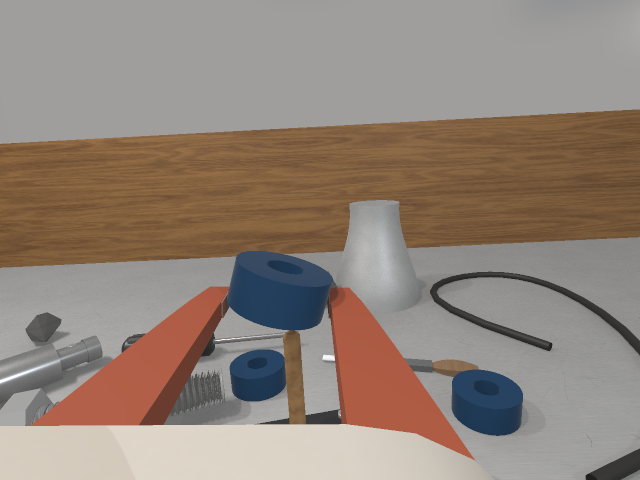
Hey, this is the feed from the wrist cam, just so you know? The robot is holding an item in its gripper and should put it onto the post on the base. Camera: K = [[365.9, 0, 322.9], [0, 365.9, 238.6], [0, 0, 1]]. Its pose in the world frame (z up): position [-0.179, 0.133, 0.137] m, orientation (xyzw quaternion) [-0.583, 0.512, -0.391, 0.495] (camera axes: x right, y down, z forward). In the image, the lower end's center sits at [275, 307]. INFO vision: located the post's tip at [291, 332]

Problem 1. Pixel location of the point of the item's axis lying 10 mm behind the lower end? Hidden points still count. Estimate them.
[281, 281]

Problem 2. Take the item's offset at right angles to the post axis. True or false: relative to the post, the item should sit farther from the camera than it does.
True

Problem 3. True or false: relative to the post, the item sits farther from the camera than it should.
False

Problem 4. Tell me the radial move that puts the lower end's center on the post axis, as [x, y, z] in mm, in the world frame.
[11.7, -1.6, 0.0]

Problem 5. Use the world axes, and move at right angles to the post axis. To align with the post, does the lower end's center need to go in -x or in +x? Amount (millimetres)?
12 mm +x

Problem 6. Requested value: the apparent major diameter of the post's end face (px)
10

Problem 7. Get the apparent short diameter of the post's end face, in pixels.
4

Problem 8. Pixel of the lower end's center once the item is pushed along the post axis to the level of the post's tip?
[278, 347]

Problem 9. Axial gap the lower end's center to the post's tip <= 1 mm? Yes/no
No

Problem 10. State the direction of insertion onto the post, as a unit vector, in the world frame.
[0.00, 0.00, -1.00]

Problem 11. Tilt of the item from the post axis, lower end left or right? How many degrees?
18° left

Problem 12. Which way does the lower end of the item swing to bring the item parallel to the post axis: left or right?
Right

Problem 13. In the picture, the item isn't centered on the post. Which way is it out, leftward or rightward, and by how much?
Leftward, 5 mm

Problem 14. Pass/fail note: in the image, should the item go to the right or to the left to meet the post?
To the right

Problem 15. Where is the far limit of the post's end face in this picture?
[290, 330]

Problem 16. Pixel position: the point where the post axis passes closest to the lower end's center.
[288, 295]

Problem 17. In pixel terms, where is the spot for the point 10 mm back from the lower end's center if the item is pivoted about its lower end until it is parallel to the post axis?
[273, 280]
